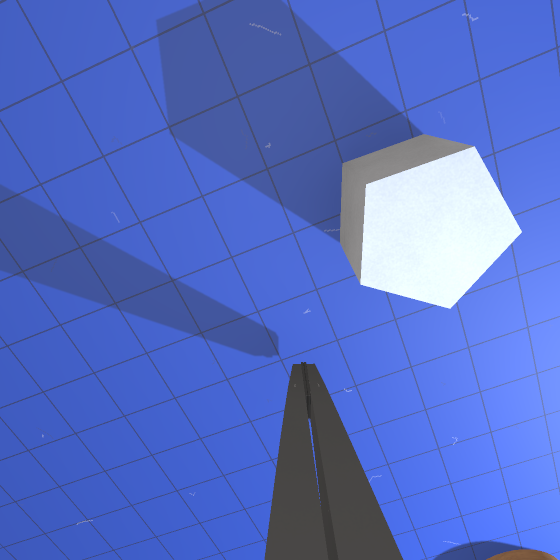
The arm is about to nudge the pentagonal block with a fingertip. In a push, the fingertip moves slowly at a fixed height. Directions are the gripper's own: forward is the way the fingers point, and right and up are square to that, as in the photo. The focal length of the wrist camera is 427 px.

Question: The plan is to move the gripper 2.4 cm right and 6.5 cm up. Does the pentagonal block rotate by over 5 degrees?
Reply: Yes.
